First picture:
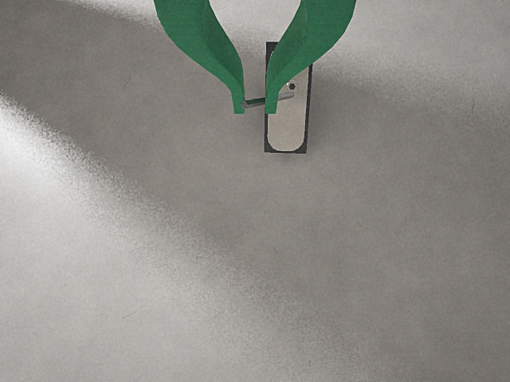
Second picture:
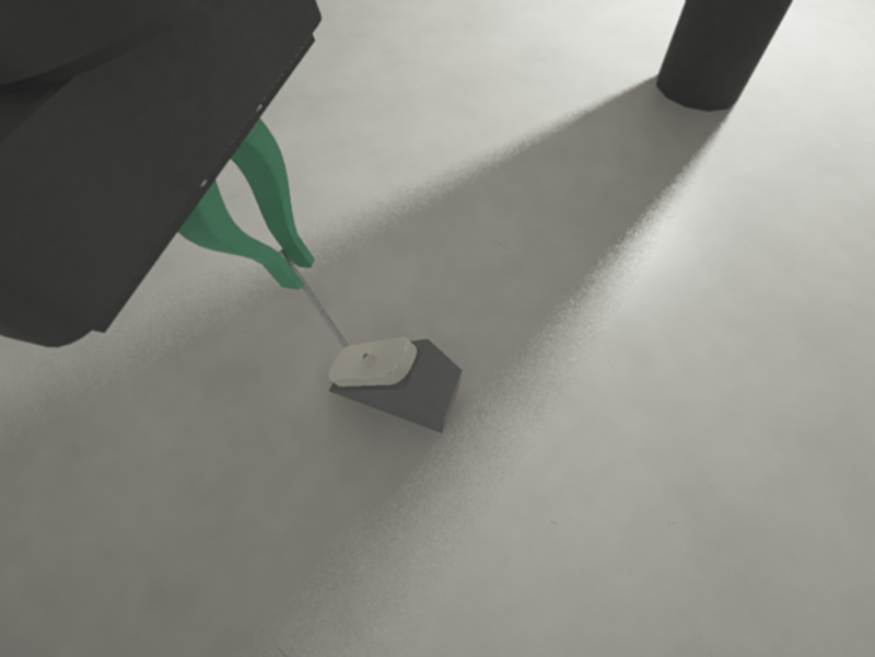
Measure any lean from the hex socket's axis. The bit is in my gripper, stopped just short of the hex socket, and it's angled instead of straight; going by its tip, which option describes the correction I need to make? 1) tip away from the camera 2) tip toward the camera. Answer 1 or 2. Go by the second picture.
1
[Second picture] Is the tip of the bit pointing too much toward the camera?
Yes
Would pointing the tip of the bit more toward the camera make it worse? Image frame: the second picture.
Yes
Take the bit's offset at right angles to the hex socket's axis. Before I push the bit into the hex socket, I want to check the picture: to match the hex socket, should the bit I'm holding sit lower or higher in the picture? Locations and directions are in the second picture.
higher
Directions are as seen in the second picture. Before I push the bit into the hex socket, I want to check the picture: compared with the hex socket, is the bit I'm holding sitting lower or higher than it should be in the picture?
lower
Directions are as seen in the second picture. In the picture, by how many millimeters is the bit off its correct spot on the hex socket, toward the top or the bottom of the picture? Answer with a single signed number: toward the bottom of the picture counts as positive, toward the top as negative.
+1.6 mm
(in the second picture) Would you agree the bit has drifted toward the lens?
No
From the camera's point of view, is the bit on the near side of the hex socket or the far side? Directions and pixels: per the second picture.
The far side.
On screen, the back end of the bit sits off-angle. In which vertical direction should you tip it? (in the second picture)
Down
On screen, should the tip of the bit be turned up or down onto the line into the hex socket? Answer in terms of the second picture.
up
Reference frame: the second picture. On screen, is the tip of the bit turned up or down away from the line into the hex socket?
down
